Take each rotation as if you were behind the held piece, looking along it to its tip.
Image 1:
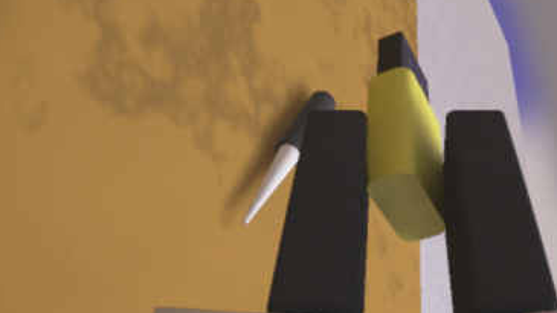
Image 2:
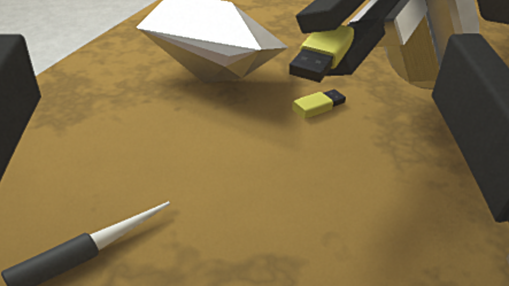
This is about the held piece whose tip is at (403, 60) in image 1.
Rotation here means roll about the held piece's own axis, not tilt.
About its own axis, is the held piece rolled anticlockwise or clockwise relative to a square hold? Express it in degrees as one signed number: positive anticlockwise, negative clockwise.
+24

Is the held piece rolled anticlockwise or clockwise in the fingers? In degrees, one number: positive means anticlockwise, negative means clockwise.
+24
